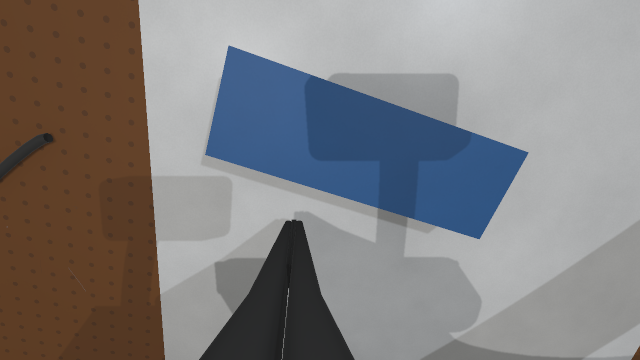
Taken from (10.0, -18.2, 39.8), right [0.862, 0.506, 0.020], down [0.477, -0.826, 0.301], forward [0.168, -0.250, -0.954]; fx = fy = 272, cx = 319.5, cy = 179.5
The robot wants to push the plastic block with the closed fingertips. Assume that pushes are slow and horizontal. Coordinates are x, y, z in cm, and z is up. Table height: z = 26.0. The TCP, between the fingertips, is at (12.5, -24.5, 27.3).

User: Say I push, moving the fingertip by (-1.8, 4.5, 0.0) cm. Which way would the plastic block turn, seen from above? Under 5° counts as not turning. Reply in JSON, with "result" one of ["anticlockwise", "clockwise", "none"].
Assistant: {"result": "clockwise"}
